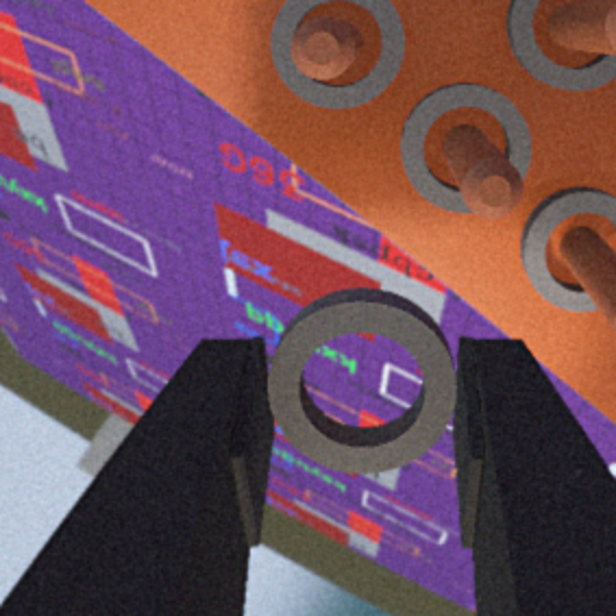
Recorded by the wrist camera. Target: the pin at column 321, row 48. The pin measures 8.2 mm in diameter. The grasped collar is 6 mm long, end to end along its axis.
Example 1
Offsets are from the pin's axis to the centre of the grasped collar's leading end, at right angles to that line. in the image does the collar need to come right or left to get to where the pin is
left
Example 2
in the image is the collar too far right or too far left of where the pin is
too far right
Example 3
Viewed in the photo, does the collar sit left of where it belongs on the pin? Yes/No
No
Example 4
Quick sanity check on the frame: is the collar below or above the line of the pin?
Below
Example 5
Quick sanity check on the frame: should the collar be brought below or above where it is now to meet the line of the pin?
Above
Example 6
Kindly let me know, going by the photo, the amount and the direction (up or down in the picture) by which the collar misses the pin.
Down, 39.5 mm
